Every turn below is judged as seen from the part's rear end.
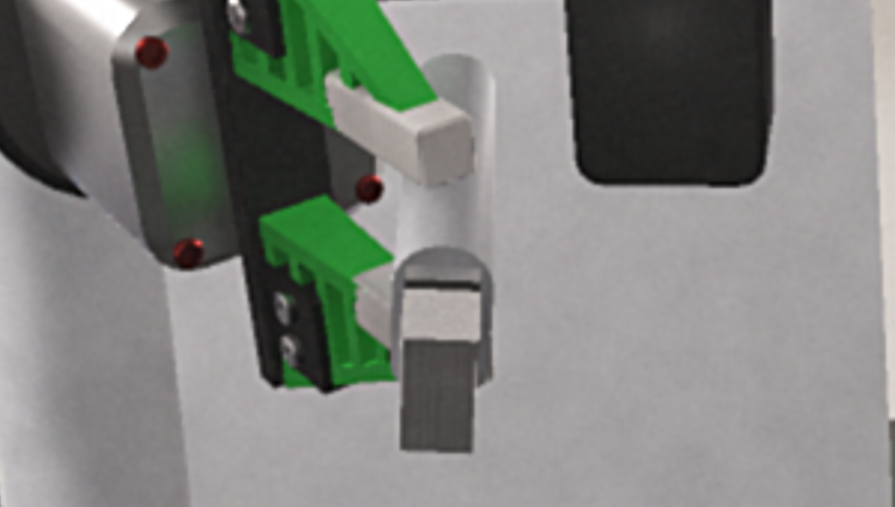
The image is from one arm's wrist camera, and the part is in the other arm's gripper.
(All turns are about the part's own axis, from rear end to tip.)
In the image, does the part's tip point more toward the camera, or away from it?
Toward
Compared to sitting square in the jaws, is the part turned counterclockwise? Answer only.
Yes
